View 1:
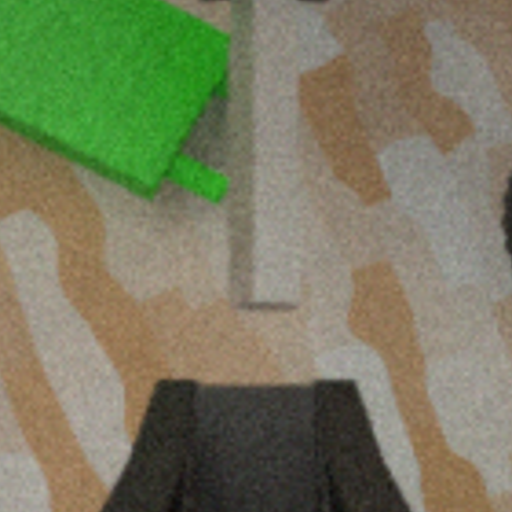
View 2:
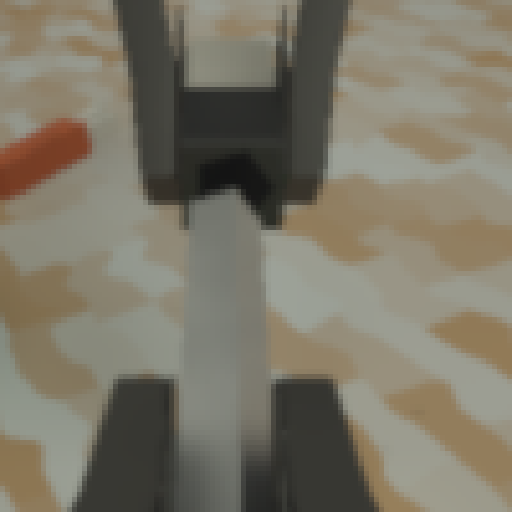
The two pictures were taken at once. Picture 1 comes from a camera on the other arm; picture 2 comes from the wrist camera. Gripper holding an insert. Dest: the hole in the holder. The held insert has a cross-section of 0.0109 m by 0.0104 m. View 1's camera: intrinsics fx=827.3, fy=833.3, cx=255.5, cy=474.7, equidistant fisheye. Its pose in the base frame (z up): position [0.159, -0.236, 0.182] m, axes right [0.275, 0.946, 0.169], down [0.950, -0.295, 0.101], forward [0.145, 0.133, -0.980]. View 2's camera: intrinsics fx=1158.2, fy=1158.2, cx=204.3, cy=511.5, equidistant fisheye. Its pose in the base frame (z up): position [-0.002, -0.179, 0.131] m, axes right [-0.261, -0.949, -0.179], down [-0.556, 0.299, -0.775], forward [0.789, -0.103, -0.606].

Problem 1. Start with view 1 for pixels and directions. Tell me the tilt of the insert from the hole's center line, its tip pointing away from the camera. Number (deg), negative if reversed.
0
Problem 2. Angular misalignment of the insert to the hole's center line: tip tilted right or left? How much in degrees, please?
0°
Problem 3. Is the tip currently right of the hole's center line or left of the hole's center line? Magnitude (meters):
Right, 0.002 m
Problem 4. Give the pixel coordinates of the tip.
[266, 306]
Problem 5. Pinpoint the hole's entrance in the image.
[256, 386]
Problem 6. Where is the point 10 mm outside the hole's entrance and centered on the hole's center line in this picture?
[256, 318]
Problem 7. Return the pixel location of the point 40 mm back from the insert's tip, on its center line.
[266, 56]
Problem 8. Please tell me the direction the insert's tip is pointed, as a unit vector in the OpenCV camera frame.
[0.00, 1.00, 0.06]
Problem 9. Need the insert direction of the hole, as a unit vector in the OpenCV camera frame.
[0.00, 1.00, 0.06]
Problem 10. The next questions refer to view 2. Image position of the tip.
[222, 222]
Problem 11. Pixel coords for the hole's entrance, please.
[232, 187]
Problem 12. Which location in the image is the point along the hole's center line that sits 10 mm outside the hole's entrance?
[233, 215]
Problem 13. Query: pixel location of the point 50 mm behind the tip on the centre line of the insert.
[222, 419]
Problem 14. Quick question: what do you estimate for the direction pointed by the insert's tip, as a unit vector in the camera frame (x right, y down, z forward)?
[0.01, -0.65, 0.76]
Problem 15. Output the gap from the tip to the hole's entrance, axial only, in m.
0.012 m
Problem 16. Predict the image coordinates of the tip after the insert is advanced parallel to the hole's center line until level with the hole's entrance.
[222, 190]
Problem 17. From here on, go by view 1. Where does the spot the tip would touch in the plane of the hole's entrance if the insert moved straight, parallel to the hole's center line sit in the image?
[266, 387]
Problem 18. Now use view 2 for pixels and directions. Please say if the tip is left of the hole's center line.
Yes
